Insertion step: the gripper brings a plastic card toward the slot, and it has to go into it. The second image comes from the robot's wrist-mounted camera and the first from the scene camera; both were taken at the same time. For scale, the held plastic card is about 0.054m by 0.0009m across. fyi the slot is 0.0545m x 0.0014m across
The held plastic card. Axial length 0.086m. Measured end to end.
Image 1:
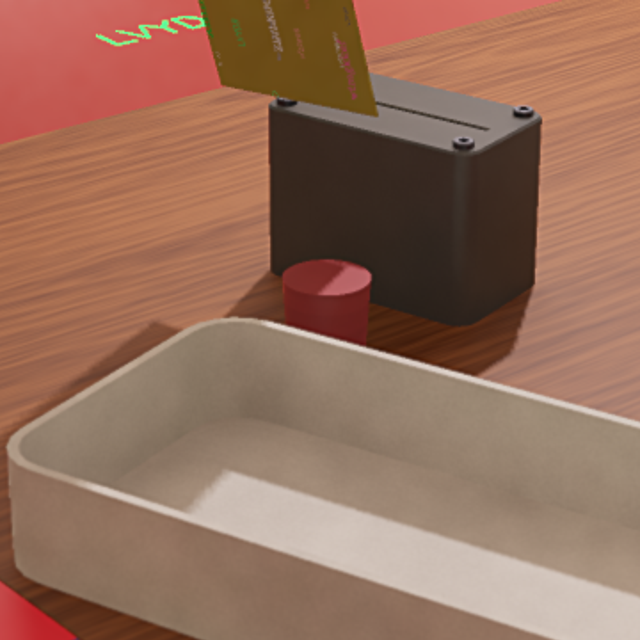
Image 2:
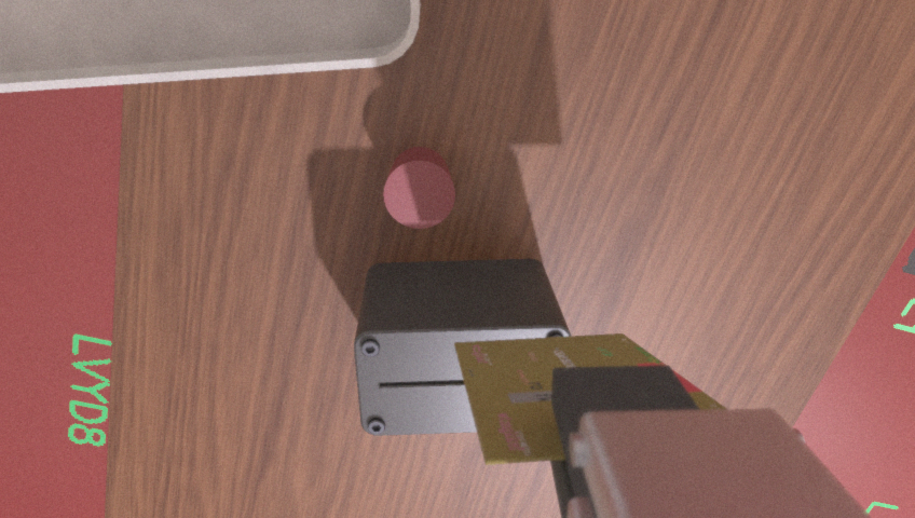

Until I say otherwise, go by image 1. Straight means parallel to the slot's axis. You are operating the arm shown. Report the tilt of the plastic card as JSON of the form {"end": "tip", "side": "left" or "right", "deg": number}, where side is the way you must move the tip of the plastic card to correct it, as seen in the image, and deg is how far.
{"end": "tip", "side": "left", "deg": 11.4}
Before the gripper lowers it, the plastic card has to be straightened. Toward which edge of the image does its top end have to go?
Right
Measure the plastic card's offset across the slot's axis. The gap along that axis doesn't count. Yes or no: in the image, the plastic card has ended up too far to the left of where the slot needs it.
Yes
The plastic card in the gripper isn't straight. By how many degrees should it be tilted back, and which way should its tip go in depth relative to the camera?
13.9°, tip toward the camera
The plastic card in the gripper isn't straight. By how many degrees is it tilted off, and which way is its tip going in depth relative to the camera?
13.9°, tip away from the camera
